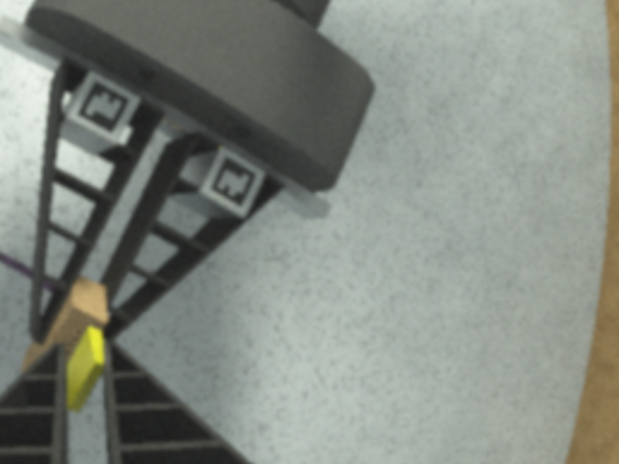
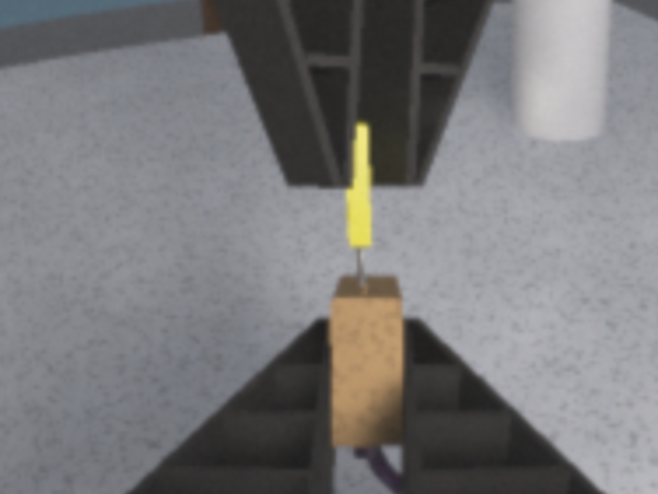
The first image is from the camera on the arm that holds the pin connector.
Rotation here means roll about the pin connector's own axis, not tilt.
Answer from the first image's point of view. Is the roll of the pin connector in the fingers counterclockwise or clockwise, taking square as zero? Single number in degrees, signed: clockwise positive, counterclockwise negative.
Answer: 28
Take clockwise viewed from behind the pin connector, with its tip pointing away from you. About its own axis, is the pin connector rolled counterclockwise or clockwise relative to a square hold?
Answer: clockwise
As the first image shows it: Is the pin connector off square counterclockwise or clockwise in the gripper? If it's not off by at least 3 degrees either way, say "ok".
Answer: clockwise
